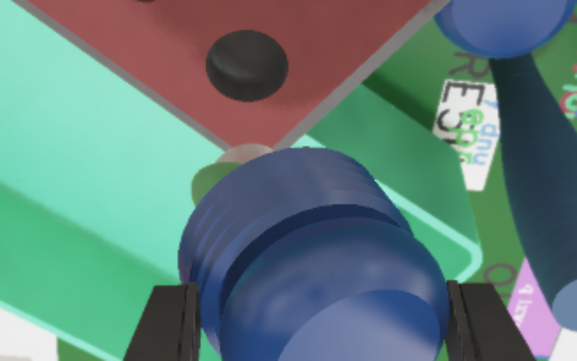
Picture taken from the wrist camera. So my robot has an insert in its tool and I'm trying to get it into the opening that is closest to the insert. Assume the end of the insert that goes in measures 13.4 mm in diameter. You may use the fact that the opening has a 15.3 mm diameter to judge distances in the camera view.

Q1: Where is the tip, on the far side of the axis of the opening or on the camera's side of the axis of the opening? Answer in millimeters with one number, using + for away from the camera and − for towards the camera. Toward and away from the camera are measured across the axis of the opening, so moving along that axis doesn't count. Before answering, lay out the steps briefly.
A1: Tip at (243, 177), opening at (247, 66)
Gap along the axis ≈ 30.7 mm
Pushed straight in, it lands at (247, 78)
Its miss has a component of 11.8 px away from the camera
Scale that way ≈ 4.69 px/mm
Offset = 11.8 / 4.69 = 2.5 mm
Answer: +2.5
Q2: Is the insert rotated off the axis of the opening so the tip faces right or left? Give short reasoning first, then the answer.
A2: Tip at (243, 177)
30 mm back along its center line: (312, 288)
If it were straight, that would be at (239, 303)
The difference has a component of 72.8 px right
At about 7.02 px/mm, that's 72.8 / 7.02 = 10.4 mm
Its back end leans asin(10.4 / 30) = 20° that way, so its tip points left
Answer: Left
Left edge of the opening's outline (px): (205, 64)
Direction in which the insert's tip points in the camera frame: [-0.37, -0.56, 0.74]
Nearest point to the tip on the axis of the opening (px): (243, 164)
